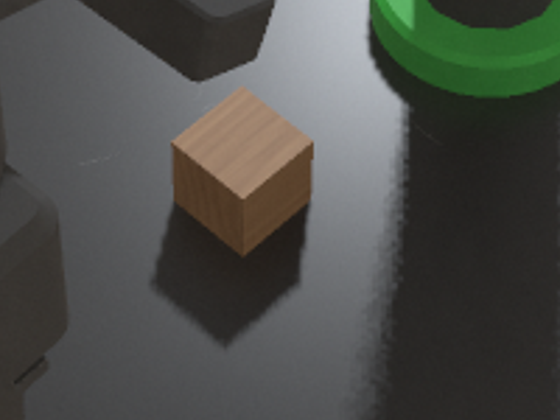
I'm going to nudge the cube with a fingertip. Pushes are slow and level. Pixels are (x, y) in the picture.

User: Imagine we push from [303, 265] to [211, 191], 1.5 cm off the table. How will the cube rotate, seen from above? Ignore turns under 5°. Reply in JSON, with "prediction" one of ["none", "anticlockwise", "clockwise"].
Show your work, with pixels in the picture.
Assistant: In the picture, it goes mostly left.
The center of mass is at [242, 171]. Projected to the push's height, it's at [242, 176].
The push's line passes below the center of mass.
Pushing left, below the center of mass, turns it clockwise.
Answer: {"prediction": "clockwise"}
